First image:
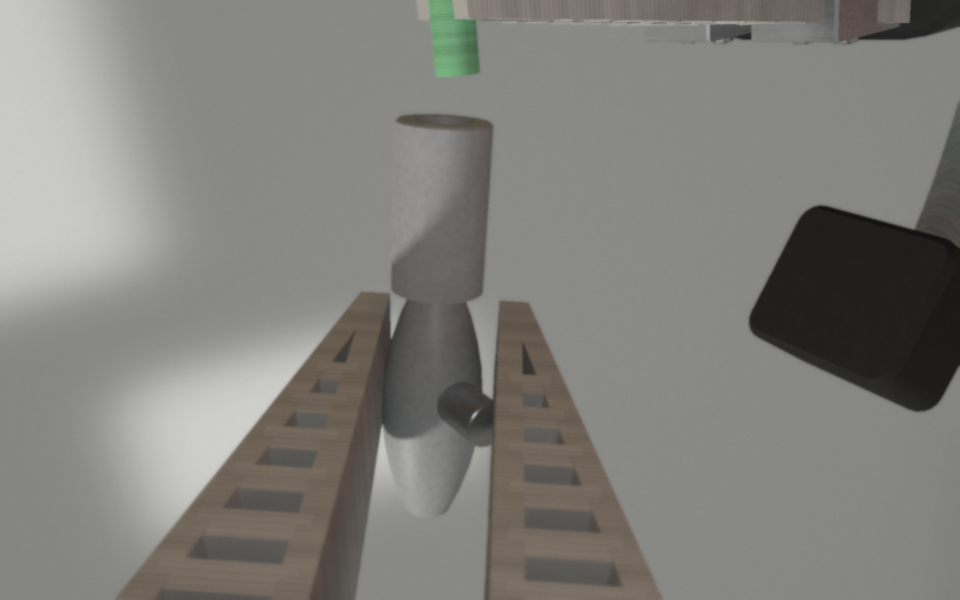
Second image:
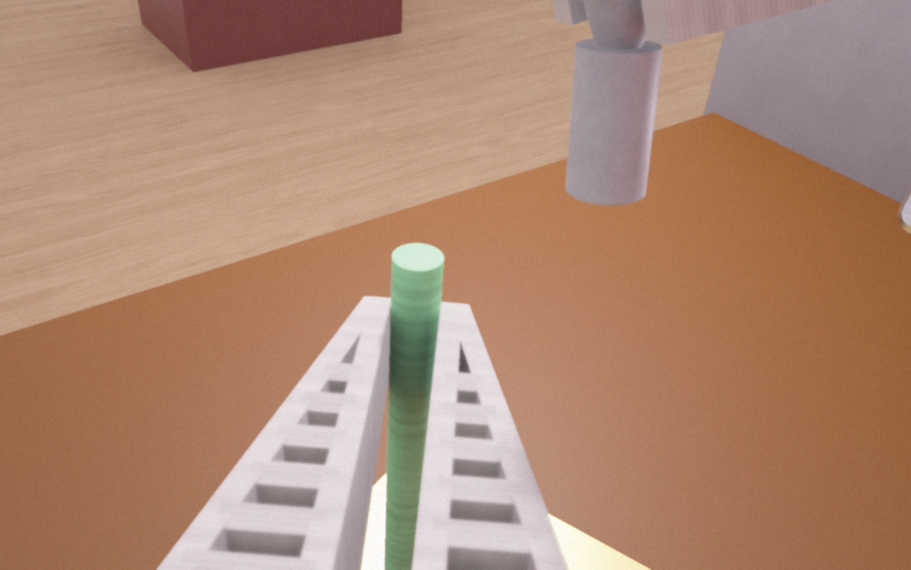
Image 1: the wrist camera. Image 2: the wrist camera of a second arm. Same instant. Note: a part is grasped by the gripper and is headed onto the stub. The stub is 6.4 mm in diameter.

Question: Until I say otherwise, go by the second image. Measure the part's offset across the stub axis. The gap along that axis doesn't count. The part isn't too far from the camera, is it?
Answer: Yes, it is.
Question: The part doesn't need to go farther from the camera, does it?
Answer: No, it doesn't.
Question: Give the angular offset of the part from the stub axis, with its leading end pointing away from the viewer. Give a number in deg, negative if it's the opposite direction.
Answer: -7
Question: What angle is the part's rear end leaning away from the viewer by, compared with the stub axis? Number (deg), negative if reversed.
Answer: 7
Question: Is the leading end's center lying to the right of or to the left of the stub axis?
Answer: right
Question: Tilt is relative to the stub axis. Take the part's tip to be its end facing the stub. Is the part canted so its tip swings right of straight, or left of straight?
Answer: Right
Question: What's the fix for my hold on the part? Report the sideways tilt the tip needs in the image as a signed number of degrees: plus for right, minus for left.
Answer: -4°
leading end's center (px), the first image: [444, 120]
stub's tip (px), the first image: [457, 74]
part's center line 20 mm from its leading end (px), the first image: [437, 289]
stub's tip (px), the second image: [417, 256]
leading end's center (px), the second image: [605, 192]
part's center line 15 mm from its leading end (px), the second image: [615, 83]
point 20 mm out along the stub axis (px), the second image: [425, 100]
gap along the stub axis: 2.2 mm
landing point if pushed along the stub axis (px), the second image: [602, 206]
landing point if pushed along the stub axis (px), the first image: [442, 99]
